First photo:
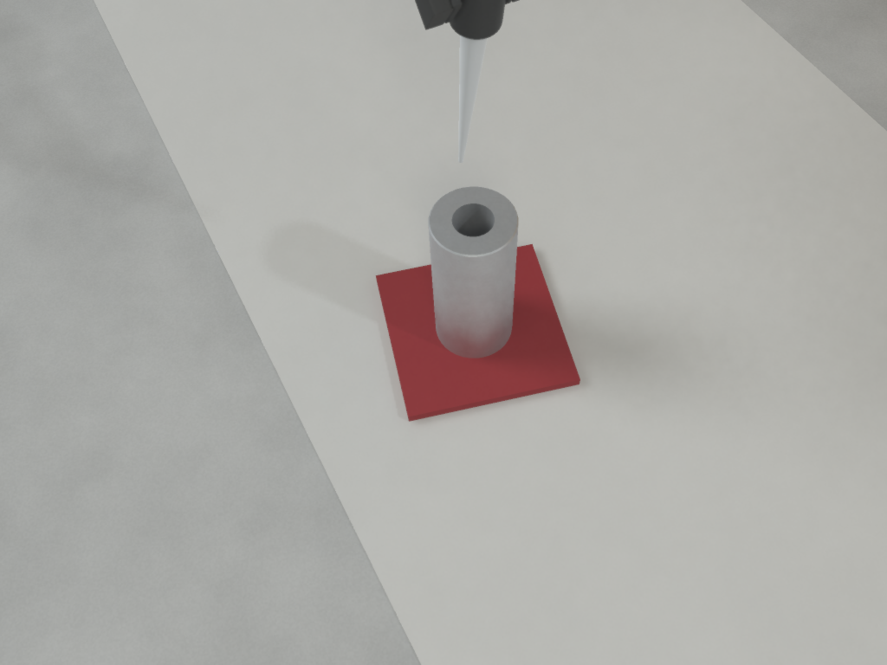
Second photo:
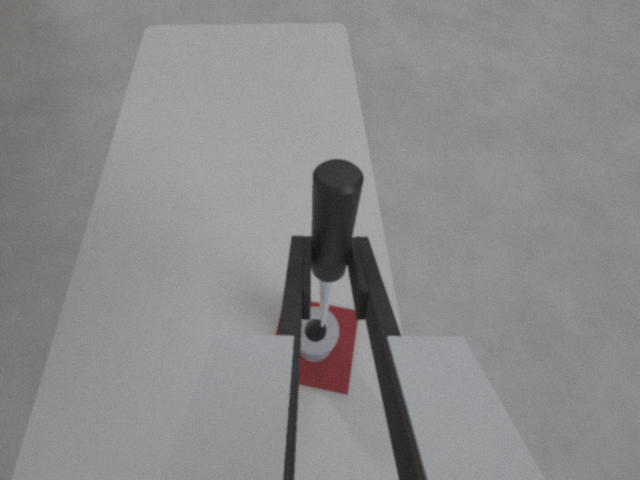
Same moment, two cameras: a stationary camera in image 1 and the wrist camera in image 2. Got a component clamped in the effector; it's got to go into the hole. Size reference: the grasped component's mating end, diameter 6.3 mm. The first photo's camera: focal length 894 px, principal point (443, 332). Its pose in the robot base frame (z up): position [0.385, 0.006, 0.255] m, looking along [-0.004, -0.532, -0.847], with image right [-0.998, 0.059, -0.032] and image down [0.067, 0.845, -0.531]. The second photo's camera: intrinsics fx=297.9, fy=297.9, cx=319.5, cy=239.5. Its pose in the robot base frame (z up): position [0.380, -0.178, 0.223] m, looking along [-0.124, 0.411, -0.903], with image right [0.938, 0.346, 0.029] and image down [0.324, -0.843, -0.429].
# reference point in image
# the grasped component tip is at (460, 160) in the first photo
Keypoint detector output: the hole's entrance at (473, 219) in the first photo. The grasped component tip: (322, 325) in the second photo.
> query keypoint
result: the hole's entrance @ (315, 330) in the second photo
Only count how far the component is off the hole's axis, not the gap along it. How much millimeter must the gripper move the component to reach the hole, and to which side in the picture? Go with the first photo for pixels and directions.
3.1 mm to the right
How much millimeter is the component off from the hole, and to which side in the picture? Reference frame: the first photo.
3.1 mm to the left
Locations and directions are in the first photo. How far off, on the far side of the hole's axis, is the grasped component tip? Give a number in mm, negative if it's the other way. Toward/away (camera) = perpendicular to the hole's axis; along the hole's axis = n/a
0.2
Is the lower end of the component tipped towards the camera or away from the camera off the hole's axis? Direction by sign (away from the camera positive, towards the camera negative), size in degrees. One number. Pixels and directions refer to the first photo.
10
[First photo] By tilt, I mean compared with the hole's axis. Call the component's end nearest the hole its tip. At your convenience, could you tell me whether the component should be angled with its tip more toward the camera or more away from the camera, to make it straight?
Toward
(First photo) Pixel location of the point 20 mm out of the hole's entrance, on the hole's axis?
(472, 171)
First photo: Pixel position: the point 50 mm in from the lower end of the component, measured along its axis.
(474, 26)
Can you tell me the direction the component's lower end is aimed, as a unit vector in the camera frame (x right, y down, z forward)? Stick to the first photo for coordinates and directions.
[-0.04, 0.38, 0.92]
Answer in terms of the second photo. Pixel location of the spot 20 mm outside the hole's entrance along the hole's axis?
(316, 323)
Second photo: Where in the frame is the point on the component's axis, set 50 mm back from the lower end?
(328, 270)
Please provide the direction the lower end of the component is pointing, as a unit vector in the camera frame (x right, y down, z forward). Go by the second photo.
[-0.03, 0.59, 0.81]
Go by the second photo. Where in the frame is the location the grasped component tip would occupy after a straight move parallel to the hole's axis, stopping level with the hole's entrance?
(320, 333)
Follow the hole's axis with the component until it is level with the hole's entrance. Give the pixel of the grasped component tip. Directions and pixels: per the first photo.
(462, 219)
